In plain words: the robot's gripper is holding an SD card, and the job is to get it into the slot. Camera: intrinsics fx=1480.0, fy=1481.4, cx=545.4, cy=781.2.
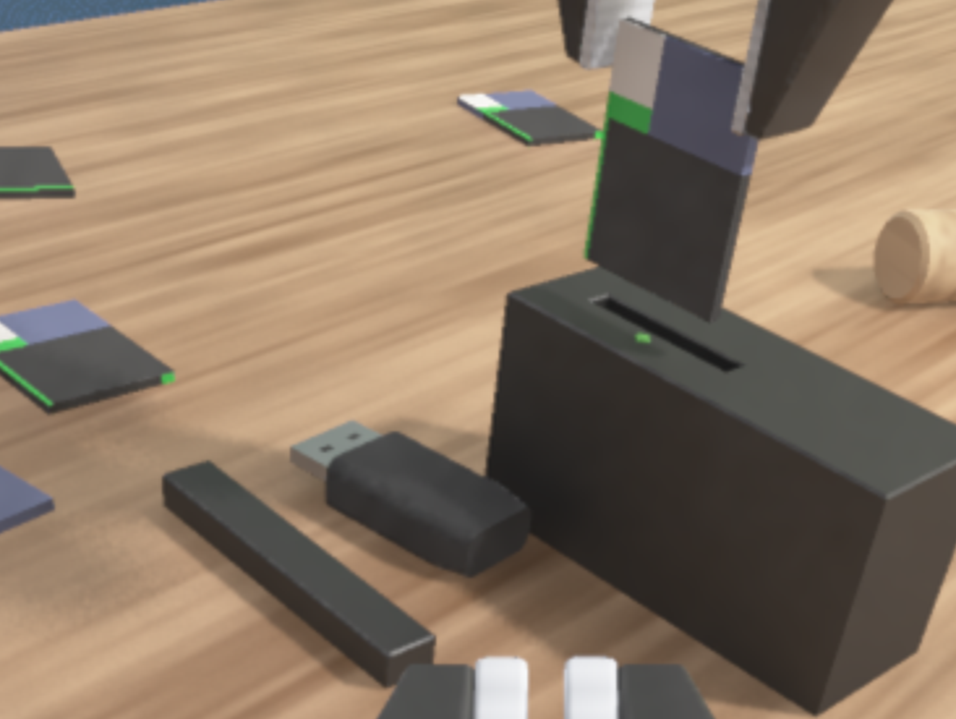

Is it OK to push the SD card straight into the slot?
Not yet. Shift the SD card 3.3 mm right and 0.8 mm farther from the camera. Then slide it straight in.
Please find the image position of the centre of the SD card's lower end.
[649, 289]
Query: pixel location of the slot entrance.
[665, 331]
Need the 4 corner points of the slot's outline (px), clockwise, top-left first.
[590, 300], [608, 294], [743, 364], [725, 371]
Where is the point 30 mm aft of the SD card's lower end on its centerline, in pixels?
[691, 61]
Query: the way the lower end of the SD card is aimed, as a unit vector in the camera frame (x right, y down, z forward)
[-0.13, 0.75, 0.65]
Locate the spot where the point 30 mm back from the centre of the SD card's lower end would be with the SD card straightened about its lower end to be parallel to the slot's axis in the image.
[691, 61]
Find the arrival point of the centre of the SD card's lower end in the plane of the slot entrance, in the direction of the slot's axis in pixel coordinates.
[641, 329]
